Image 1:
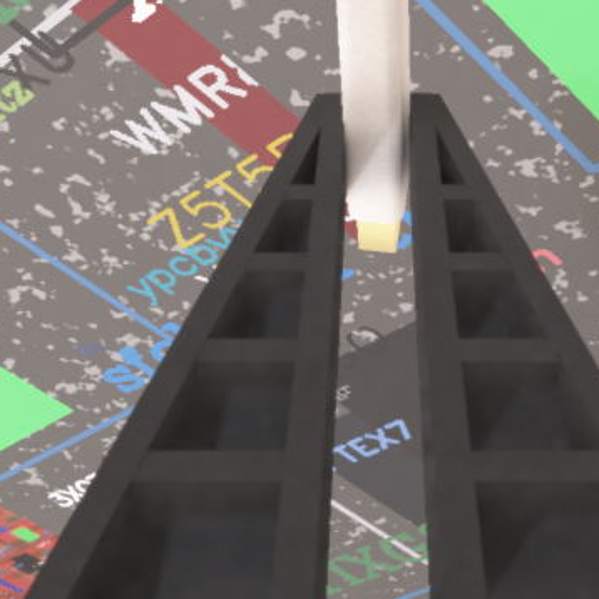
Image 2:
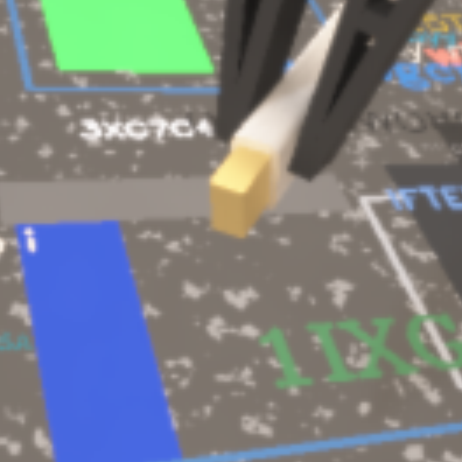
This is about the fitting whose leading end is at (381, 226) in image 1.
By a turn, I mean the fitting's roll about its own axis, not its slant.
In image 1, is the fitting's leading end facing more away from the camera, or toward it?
away
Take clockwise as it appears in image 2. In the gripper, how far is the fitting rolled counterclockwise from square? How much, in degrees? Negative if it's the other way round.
8.0
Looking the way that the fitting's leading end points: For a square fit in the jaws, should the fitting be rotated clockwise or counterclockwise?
counterclockwise
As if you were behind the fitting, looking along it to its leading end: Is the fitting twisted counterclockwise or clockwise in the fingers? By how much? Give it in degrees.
8.0 degrees clockwise
